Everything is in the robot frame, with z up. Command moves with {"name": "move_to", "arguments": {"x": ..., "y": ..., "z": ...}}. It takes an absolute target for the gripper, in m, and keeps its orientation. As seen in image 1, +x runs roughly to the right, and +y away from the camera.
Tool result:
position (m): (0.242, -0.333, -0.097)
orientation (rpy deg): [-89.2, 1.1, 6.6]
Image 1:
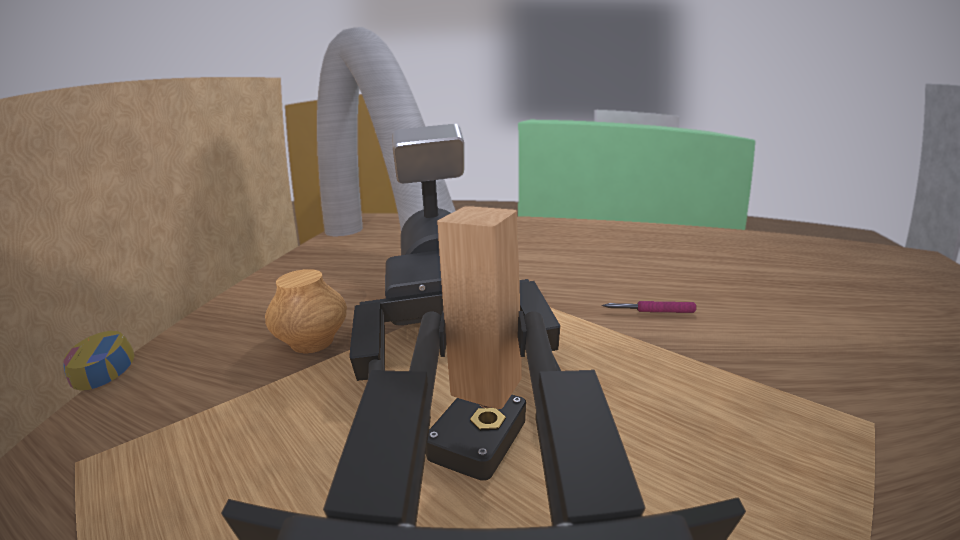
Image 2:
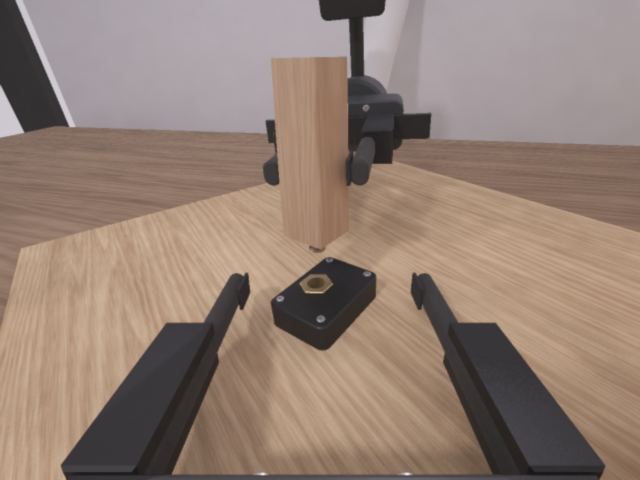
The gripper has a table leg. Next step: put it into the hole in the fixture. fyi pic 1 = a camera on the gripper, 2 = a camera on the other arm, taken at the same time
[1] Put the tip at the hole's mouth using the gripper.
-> {"name": "move_to", "arguments": {"x": 0.241, "y": -0.324, "z": -0.115}}

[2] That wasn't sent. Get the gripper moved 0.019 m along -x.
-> {"name": "move_to", "arguments": {"x": 0.223, "y": -0.333, "z": -0.097}}
